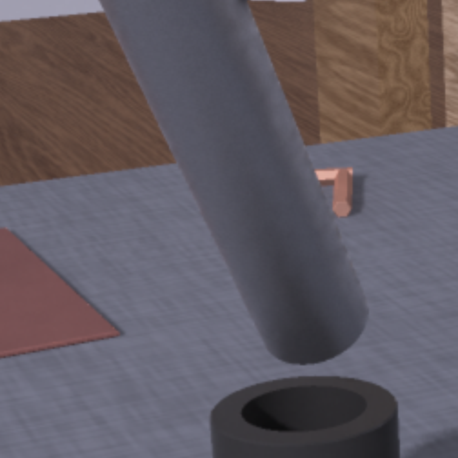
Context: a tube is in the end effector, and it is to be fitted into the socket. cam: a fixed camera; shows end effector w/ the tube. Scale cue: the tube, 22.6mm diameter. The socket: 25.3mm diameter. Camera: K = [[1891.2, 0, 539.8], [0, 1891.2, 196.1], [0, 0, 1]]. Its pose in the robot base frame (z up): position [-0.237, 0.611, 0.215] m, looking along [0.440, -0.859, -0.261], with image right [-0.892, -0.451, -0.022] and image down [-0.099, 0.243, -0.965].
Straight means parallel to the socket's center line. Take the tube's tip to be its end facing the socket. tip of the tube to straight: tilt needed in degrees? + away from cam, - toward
-32°
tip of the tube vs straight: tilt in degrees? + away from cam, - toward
+32°
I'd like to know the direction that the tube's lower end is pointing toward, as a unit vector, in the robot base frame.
[0.10, -0.55, -0.83]
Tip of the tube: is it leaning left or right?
Right.
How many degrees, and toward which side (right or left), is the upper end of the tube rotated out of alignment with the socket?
13° to the left
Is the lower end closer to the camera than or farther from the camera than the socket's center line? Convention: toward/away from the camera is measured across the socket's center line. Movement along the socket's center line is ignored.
Farther
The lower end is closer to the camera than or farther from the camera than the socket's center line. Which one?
Farther
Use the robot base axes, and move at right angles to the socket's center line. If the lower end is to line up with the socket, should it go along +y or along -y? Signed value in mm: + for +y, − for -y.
6.8
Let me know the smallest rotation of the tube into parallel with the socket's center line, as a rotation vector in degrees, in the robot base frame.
[34, 6, 0]
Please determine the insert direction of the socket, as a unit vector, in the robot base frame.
[0.00, 0.00, -1.00]
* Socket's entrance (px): [304, 408]
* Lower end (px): [314, 319]
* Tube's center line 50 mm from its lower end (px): [241, 154]
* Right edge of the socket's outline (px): [366, 403]
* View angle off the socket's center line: 69°
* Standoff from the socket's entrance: 16.5 mm
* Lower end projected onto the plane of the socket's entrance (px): [318, 396]
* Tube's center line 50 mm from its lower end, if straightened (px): [301, 78]
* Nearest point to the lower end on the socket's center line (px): [299, 330]
